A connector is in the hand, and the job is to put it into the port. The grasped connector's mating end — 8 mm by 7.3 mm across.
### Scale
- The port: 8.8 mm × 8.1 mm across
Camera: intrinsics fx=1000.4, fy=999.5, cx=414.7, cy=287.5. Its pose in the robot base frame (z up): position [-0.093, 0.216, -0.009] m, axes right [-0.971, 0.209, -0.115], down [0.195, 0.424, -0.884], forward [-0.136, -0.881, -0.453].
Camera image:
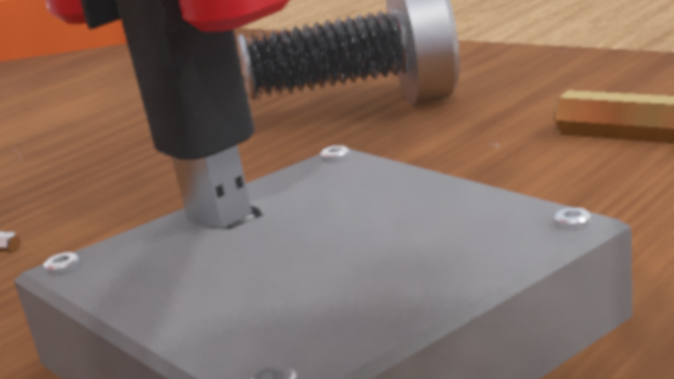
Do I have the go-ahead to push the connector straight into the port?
Not yet. Twist the connector 2 deg clockwise, as seen from its top. Shift the connector 1 mm to the right. Then push it straight in.
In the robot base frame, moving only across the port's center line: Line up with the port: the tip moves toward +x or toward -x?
-x
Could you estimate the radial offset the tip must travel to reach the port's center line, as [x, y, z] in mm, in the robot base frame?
[-1.3, 0.0, 0.0]
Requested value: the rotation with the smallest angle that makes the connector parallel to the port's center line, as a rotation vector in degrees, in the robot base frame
[2, -1, 0]
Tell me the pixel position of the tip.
[223, 216]
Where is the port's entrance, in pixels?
[232, 216]
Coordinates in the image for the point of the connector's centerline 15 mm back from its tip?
[201, 122]
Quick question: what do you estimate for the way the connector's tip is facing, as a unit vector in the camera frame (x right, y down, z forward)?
[0.12, 0.87, 0.48]
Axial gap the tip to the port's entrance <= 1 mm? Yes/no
yes
